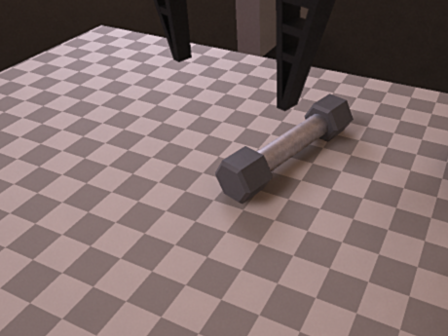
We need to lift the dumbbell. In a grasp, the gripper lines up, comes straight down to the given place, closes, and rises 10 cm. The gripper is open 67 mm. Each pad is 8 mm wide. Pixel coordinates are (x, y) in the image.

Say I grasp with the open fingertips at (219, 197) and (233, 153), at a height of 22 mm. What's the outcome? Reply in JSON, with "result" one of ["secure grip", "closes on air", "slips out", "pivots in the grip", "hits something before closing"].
{"result": "slips out"}
